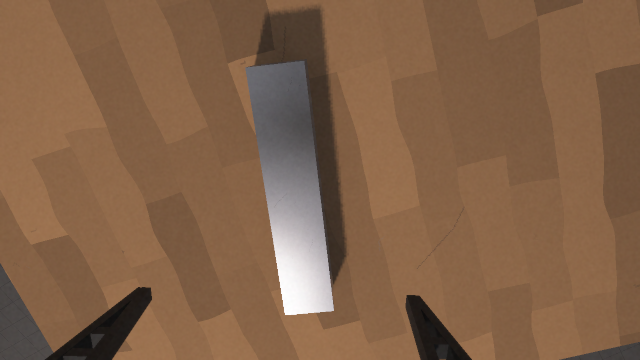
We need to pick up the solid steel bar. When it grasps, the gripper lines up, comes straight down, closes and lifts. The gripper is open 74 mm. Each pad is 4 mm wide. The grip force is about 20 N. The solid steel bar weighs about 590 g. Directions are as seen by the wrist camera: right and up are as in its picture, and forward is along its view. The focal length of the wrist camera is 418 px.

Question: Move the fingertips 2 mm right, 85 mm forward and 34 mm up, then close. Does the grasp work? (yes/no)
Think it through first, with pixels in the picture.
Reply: Open fingertips: (224, 177) and (374, 181)
Their height above the table: 12 mm
Way in: clear.
The fingers overlap it by 12 mm from their tips.
Width at the pads: 26 mm
Once gripped, the pads press on it about 5° from head-on.
Weight: about 590 g
Center of mass: (295, 192), 7 mm horizontally from the middle of where it's gripped
The pads can hold that.
Answer: yes

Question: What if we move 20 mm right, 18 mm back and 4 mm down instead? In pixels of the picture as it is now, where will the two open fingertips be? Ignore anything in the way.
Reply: (201, 330) and (501, 339)

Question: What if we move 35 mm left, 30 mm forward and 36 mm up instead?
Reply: (90, 172) and (293, 177)

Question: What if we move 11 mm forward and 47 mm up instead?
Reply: (165, 136) and (398, 142)

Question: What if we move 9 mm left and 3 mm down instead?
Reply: (122, 304) and (376, 312)

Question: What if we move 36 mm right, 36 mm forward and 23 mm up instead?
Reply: (286, 205) and (483, 211)

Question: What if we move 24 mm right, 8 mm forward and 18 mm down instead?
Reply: (240, 345) and (479, 353)
